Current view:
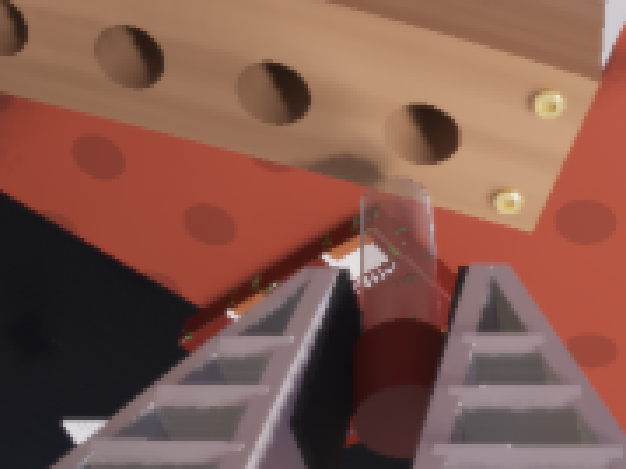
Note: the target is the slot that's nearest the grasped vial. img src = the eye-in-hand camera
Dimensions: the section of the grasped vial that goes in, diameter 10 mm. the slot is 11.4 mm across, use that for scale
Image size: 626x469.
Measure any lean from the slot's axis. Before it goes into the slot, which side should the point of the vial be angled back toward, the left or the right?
It should be angled back toward the right.
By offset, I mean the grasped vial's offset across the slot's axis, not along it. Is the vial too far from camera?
Yes
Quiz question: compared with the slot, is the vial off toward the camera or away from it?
Away from it
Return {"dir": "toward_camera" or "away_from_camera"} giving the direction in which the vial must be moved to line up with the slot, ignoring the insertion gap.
{"dir": "toward_camera"}
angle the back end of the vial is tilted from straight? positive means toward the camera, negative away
+9.2°
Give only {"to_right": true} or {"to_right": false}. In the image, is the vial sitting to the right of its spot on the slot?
{"to_right": false}
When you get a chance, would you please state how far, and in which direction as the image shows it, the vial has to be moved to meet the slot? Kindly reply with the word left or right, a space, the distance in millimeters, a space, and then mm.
right 1.2 mm
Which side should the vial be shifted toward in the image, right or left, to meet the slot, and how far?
Right, 1.2 mm
